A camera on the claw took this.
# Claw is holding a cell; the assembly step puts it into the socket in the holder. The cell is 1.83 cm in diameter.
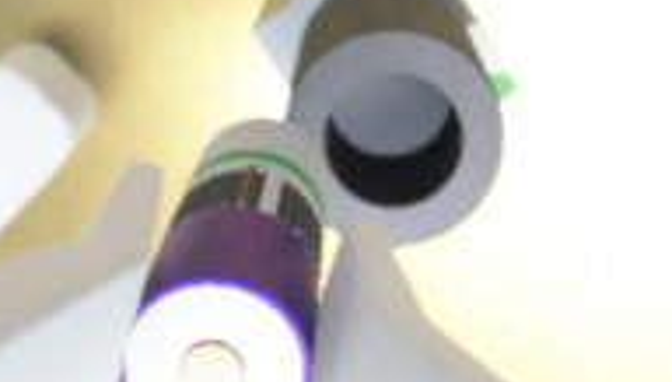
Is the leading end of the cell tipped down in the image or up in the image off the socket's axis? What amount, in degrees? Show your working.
Leading end at (262, 181)
50 mm back along its center line: (227, 312)
If it were straight, that would be at (230, 308)
The difference has a component of 3.9 px down in the image
At about 9.17 px/mm, that's 3.9 / 9.17 = 0.4 mm
Its back end leans asin(0.4 / 50) = 0° that way
Answer: 0°
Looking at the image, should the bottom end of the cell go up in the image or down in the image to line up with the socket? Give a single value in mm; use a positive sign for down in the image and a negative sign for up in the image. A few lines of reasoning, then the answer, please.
Leading end at (262, 181), socket at (393, 140)
Gap along the axis ≈ 0.2 mm
Pushed straight in, it lands at (262, 180)
Its miss has a component of 42.7 px down in the image
Scale that way ≈ 7.23 px/mm
Offset = 42.7 / 7.23 = 5.9 mm
Answer: -5.9
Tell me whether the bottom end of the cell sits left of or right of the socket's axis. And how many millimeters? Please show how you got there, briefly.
Leading end at (262, 181), socket at (393, 140)
Gap along the axis ≈ 0.2 mm
Pushed straight in, it lands at (262, 180)
Its miss has a component of 130.5 px left
Scale that way ≈ 7.44 px/mm
Offset = 130.5 / 7.44 = 17.5 mm
Answer: Left, 17.5 mm
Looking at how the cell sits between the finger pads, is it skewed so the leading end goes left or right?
Right
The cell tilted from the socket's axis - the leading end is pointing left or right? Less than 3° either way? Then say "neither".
neither
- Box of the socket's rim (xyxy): [323, 71, 463, 208]
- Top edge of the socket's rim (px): (395, 71)
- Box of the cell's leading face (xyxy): [195, 115, 329, 245]
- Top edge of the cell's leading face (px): (262, 115)
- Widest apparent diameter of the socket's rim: 141 px
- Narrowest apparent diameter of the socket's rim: 136 px
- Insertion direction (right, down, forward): [0.09, -0.21, 0.97]
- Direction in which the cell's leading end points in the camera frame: [0.10, -0.22, 0.97]
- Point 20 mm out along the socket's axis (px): (397, 179)
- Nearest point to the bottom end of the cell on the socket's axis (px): (393, 141)
